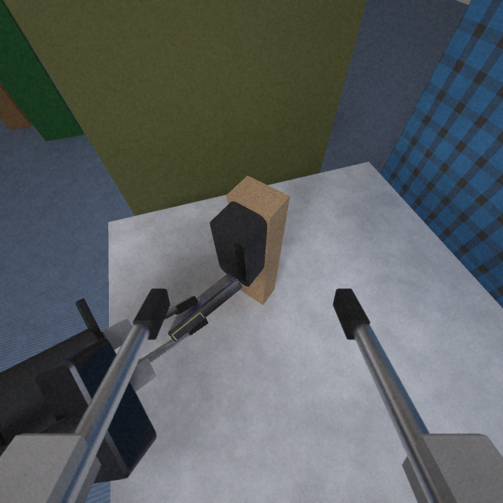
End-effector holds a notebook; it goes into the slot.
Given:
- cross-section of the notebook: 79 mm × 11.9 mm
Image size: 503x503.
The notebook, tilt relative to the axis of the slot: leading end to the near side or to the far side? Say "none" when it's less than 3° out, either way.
near side
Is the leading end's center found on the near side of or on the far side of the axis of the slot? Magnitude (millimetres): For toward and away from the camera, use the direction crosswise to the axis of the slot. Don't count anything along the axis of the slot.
Hard to tell from this view: somewhere between 1.0 mm to the near side and 12.0 mm to the far side. A closer look or another angle would help.
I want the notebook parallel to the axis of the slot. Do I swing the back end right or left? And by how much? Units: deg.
right, 11°
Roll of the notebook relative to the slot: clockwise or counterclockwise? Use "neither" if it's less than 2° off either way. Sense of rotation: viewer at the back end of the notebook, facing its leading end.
clockwise
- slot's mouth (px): [240, 264]
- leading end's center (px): [235, 278]
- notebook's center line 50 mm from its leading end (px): [200, 306]
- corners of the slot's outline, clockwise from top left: [233, 242], [243, 248], [245, 282], [237, 277]
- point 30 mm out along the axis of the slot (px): [223, 284]
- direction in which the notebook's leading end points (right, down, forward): [0.78, -0.62, 0.13]
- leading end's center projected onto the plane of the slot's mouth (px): [242, 269]
